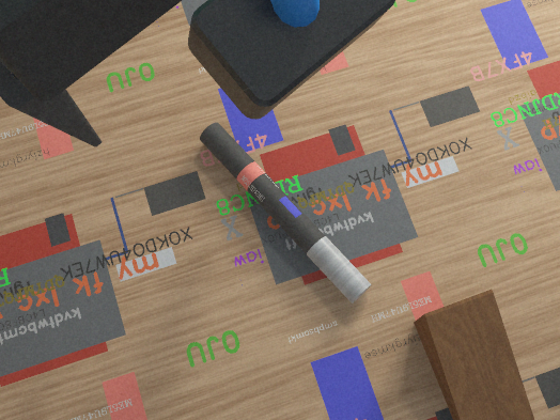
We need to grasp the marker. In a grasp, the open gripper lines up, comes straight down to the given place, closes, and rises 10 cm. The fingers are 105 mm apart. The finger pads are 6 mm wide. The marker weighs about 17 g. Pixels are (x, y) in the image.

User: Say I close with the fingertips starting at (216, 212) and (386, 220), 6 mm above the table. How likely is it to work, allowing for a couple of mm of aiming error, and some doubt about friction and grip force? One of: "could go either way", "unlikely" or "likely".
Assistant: could go either way
